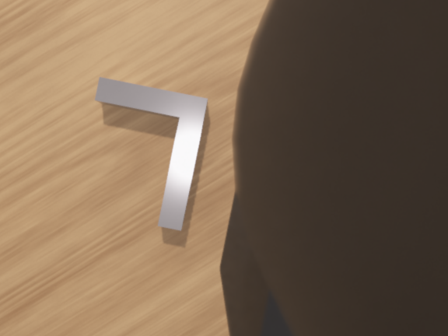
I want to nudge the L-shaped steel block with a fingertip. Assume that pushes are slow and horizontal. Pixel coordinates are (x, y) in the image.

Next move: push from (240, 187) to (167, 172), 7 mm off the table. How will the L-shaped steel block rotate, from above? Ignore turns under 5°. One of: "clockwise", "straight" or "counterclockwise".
clockwise
